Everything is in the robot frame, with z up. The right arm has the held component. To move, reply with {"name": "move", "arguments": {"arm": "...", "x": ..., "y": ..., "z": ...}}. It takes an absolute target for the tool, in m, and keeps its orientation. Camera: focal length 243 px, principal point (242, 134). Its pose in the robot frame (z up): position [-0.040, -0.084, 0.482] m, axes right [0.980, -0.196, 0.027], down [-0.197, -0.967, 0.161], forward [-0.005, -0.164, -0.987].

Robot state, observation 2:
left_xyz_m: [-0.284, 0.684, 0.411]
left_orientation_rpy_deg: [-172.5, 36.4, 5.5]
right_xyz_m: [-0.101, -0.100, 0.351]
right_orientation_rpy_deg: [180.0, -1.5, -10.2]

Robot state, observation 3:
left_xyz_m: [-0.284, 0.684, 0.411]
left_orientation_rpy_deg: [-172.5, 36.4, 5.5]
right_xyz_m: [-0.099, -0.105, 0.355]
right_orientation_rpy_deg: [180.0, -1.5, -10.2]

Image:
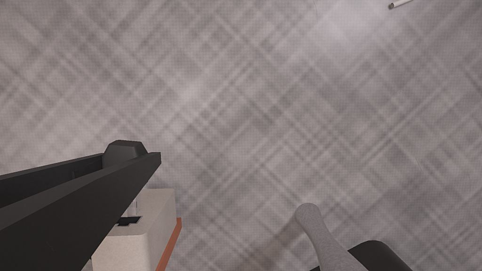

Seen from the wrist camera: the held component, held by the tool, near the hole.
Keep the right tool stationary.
{"name": "move", "arguments": {"arm": "right", "x": -0.099, "y": -0.105, "z": 0.355}}

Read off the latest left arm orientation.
[-172.5, 36.4, 5.5]

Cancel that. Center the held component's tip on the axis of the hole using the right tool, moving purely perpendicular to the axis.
{"name": "move", "arguments": {"arm": "right", "x": -0.099, "y": -0.105, "z": 0.356}}

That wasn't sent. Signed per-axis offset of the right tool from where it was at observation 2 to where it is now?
[0.002, -0.005, 0.004]
